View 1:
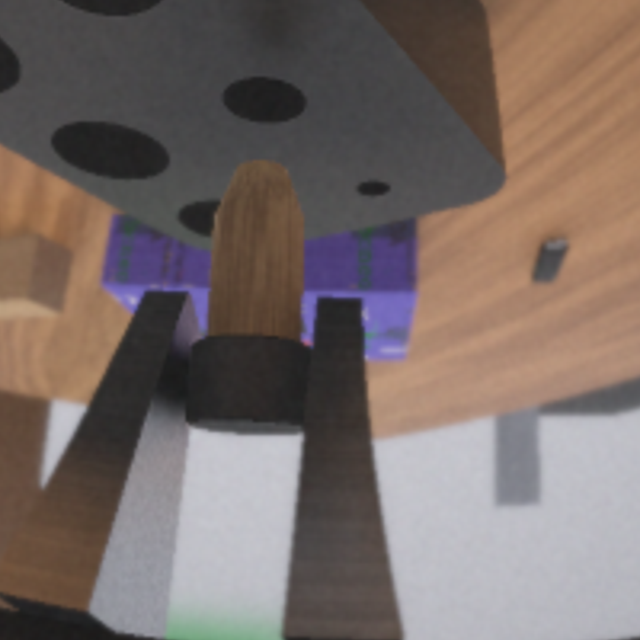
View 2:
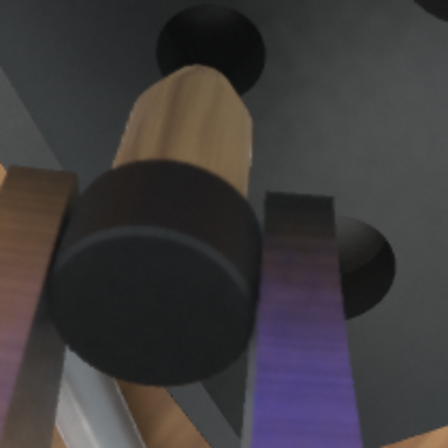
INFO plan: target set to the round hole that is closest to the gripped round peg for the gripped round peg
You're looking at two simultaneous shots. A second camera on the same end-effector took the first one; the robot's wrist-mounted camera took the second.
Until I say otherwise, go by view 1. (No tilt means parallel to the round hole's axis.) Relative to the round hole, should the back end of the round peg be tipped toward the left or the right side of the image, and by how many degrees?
Toward the left side, 2 degrees
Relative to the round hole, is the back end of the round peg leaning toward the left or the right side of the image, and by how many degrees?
Toward the right side, 2 degrees
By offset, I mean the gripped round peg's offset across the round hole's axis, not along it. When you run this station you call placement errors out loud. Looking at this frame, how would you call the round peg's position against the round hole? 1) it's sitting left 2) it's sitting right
2
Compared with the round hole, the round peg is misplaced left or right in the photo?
Right
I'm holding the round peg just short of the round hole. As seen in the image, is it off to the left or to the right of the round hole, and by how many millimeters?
To the right, 0.6 mm
